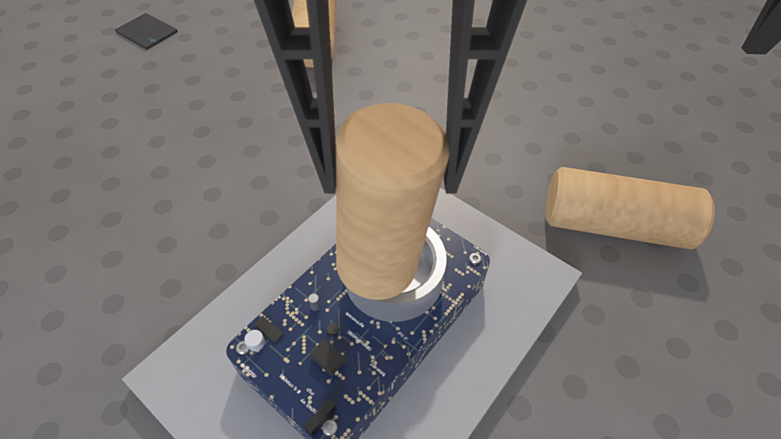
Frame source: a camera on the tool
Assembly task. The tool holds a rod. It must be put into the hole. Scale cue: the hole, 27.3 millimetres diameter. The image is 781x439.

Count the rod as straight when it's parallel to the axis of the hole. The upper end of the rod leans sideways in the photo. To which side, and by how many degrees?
Right, 5°
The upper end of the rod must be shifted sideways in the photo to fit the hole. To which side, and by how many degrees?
Left, 5°
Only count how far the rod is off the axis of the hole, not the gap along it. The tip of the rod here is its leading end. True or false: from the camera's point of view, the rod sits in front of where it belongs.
True
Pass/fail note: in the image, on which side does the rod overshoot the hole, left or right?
Left
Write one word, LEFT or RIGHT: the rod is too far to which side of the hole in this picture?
LEFT
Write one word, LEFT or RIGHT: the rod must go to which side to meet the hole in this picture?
RIGHT
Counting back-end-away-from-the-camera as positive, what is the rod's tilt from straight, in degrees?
-4 degrees
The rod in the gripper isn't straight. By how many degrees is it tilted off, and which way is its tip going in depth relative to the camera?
4°, tip away from the camera
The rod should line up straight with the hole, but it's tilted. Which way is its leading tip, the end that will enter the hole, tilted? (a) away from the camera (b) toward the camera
a
